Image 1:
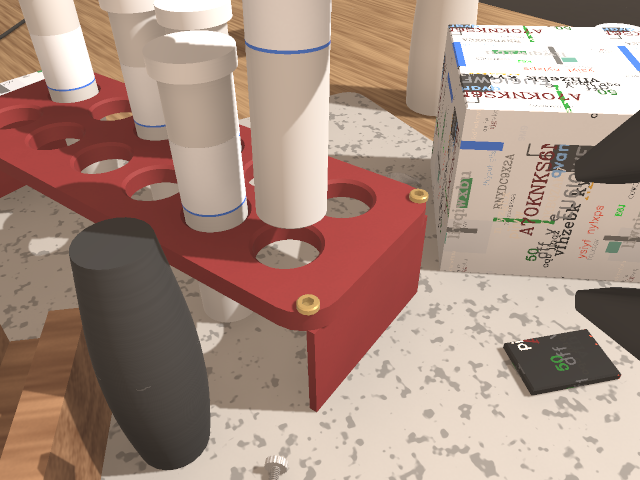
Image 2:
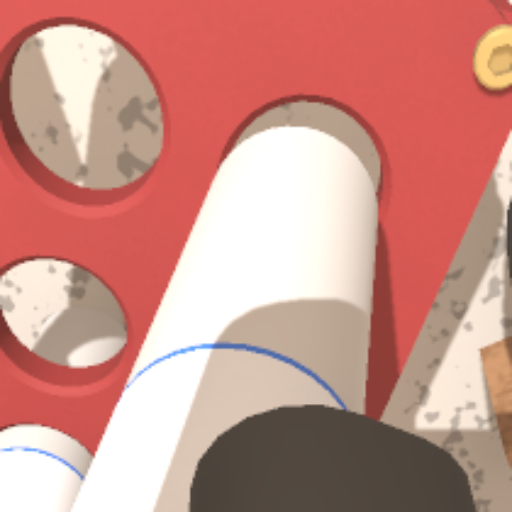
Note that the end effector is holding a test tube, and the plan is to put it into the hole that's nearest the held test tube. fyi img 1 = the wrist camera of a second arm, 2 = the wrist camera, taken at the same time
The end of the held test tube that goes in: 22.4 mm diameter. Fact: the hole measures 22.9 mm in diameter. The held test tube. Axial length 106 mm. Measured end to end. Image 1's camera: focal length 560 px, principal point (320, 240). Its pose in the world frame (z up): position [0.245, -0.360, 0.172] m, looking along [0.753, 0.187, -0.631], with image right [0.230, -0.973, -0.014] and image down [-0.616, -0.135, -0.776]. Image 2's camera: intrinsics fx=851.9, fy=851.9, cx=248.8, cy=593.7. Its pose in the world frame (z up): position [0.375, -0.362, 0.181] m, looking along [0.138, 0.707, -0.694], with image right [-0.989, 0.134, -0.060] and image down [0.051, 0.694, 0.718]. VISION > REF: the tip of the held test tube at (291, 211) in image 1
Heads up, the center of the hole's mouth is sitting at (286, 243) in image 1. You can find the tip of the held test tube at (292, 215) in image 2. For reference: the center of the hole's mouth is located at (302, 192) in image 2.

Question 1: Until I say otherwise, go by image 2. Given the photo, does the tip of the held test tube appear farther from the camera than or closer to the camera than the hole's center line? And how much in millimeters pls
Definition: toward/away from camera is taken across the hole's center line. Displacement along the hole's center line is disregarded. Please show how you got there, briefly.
Image 2: tip at (292, 215), hole at (302, 192)
Image 1: tip at (291, 211), hole at (286, 243)
Let g be the gap along the axis, d the offset away from image 2's camera, and s the offset to the right in image 2
s ≈ -1.2 mm
In image 2 it looks 2.8 mm out along the axis: 0.35 g + 0.94 d + 0.01 s = 2.8
In image 1 it looks 10.0 mm out along the axis: 0.77 g + 0.28 d - 0.57 s = 10.0
Solving: g = 12.7 mm, d = -1.8 mm
=> closer, 1.8 mm
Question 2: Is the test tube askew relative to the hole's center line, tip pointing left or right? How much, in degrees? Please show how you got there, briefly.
Tip at (292, 215)
30 mm back along its center line: (265, 329)
If it were straight, that would be at (285, 330)
The difference has a component of 20.6 px left
At about 9.28 px/mm, that's 20.6 / 9.28 = 2.2 mm
Its rear end leans asin(2.2 / 30) = 4° that way, so its tip points right
=> right, 4 degrees
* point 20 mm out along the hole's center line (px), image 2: (300, 253)
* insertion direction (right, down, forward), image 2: [0.06, -0.72, 0.69]
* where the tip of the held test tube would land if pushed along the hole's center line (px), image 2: (294, 179)
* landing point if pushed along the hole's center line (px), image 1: (293, 242)
